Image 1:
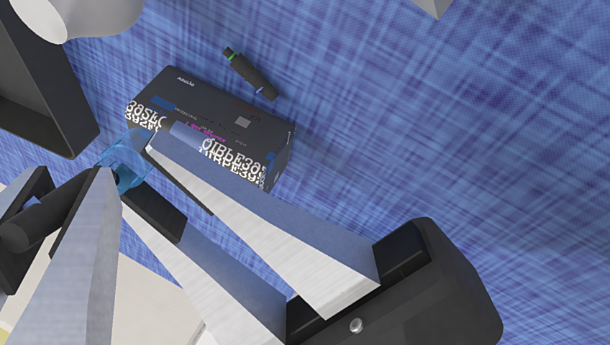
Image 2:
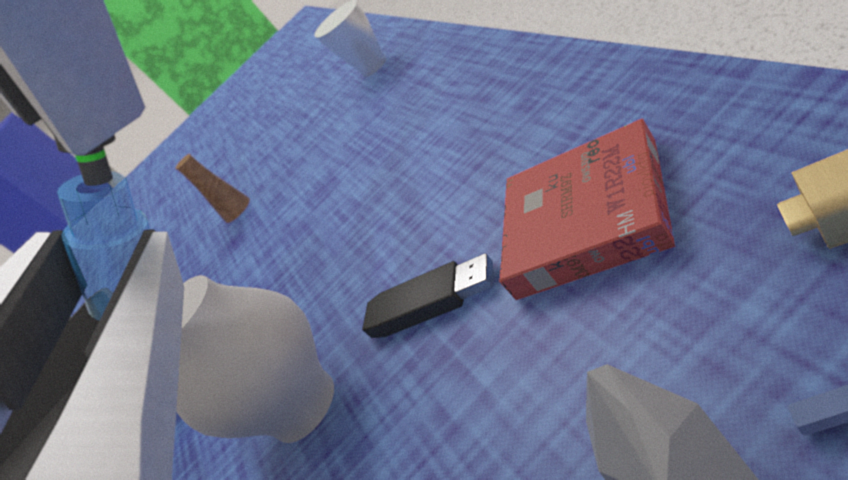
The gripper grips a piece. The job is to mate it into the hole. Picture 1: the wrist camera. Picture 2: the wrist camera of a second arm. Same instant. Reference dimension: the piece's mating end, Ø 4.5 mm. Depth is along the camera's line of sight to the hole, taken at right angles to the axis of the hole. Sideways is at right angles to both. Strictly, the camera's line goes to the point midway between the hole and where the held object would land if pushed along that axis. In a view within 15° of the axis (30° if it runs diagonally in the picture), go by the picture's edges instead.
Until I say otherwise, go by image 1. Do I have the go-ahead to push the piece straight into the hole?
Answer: No. Tilt the piece's rear end 6° down in the image and 4° towards the camera, pivoting on its leading end. Shift the piece 0.9 mm down in the image and 0.8 mm away from the camera. Then push it straight in.
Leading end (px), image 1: (108, 174)
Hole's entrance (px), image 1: (110, 178)
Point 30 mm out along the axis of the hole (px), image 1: (48, 236)
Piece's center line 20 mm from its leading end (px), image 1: (60, 206)
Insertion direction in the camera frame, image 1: [0.06, -0.39, 0.92]
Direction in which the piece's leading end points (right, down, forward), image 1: [0.17, -0.35, 0.92]
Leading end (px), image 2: (99, 181)
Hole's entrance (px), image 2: (92, 185)
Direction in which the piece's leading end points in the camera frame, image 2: [0.07, 0.89, 0.46]
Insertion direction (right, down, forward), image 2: [0.00, 0.84, 0.54]
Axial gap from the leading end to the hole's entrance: 0.4 mm
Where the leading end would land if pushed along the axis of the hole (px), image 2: (99, 183)
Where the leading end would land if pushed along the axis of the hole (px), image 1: (109, 174)
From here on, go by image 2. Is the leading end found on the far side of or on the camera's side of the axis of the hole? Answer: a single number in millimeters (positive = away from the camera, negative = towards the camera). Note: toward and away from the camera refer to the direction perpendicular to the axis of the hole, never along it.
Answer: 0.4
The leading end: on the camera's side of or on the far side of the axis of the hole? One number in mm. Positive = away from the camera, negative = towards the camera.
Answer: 0.4
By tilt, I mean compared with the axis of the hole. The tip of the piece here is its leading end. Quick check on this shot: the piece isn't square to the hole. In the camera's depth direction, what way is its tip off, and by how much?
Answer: Toward the camera, 7°
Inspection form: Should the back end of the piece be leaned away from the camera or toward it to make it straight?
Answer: The back end should be leaned 7° toward the camera.
